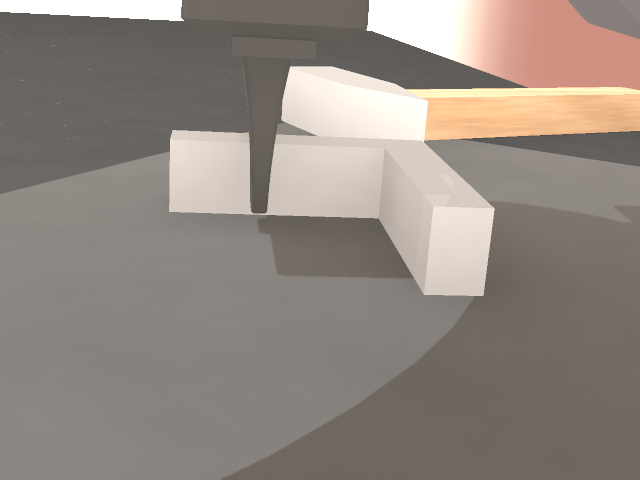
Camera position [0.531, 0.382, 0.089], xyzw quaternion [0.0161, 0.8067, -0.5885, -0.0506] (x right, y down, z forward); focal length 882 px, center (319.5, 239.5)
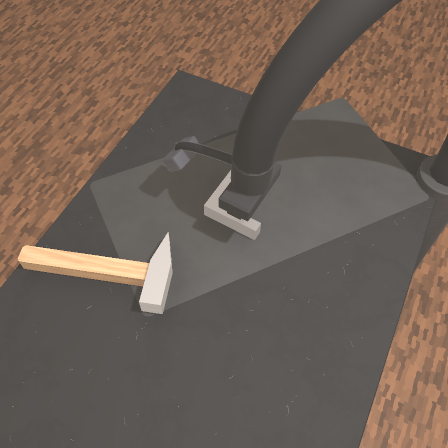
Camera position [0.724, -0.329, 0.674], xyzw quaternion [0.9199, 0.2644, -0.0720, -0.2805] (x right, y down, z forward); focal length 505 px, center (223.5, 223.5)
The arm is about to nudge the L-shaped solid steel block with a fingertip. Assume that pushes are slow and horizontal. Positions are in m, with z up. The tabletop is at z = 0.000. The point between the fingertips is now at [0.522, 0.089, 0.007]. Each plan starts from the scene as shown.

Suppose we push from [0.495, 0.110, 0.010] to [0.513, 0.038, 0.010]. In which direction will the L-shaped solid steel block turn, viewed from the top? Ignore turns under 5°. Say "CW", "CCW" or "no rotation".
CW

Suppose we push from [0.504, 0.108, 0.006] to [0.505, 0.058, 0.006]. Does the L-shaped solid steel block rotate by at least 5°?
Yes.

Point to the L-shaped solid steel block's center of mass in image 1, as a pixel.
[353, 191]

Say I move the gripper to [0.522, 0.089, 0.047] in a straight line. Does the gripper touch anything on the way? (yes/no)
no

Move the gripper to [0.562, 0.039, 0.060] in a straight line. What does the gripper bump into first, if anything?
The L-shaped solid steel block

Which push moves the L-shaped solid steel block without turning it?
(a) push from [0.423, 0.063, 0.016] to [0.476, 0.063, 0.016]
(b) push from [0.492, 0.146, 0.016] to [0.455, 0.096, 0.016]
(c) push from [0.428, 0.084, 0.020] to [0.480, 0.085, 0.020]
(c)

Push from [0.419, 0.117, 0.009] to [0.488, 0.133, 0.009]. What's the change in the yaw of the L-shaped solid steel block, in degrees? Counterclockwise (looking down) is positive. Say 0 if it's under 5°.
-26

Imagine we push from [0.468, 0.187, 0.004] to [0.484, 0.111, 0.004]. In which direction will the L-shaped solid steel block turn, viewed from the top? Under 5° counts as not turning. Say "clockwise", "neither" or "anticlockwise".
neither

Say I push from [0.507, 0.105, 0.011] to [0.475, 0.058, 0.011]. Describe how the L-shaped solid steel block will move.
It slides, and turns clockwise by about 15° (seen from above).
